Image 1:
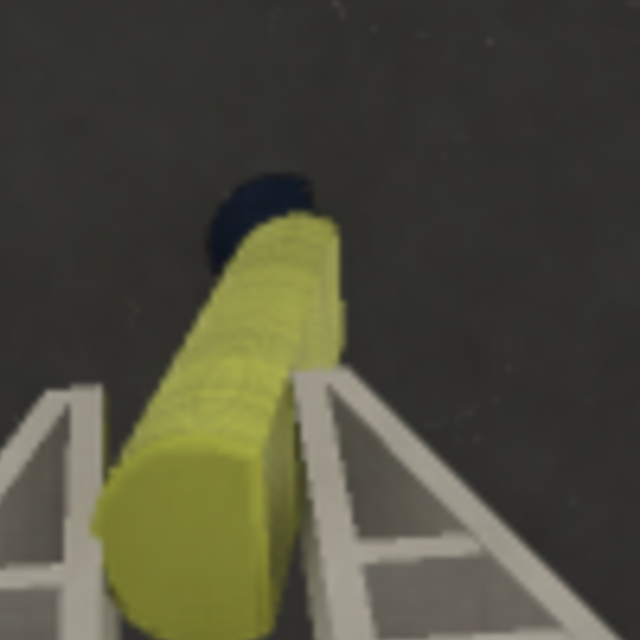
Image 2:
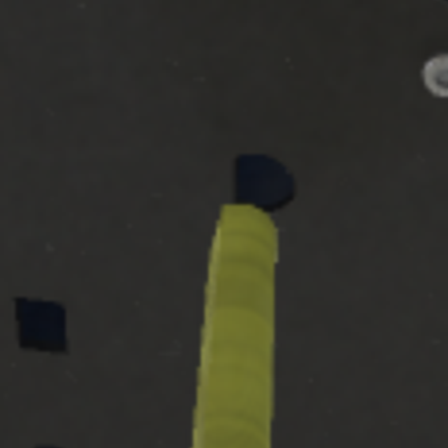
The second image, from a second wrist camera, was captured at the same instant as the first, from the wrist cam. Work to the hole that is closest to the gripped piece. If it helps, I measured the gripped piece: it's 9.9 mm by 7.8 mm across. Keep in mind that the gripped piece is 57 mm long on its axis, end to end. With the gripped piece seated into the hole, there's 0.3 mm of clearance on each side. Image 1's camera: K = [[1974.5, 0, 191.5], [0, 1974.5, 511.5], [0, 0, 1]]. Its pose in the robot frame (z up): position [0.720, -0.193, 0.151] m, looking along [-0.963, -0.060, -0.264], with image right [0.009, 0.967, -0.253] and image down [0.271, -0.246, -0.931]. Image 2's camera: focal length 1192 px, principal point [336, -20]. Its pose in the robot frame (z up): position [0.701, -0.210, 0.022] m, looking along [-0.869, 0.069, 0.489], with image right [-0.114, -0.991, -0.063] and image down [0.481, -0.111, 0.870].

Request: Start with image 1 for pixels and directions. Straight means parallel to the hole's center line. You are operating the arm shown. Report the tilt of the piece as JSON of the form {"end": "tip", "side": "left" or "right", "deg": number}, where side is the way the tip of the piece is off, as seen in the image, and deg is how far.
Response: {"end": "tip", "side": "right", "deg": 8}
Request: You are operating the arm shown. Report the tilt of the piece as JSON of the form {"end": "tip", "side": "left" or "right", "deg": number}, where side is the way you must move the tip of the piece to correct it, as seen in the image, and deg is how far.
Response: {"end": "tip", "side": "left", "deg": 8}
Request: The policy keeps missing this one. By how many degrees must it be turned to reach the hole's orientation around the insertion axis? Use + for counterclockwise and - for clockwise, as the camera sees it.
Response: 11°
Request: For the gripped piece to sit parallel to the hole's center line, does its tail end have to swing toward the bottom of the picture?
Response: no
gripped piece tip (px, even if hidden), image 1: [300, 283]
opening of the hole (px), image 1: [278, 245]
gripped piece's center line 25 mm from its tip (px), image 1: [268, 368]
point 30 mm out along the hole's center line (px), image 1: [304, 315]
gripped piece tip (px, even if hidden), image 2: [238, 230]
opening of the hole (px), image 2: [257, 185]
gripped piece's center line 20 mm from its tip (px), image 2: [230, 345]
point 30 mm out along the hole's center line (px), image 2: [213, 346]
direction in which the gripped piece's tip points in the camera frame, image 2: [-0.03, -0.49, 0.87]
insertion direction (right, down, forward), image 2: [0.11, -0.48, 0.87]
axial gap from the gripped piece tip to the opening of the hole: 11 mm
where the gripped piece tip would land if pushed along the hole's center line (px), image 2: [252, 177]
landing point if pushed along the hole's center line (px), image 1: [291, 260]
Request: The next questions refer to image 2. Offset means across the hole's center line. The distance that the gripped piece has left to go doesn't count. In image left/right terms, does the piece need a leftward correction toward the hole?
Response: No
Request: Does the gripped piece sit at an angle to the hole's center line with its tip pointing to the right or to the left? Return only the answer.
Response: left
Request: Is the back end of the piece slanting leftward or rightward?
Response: It slants rightward.
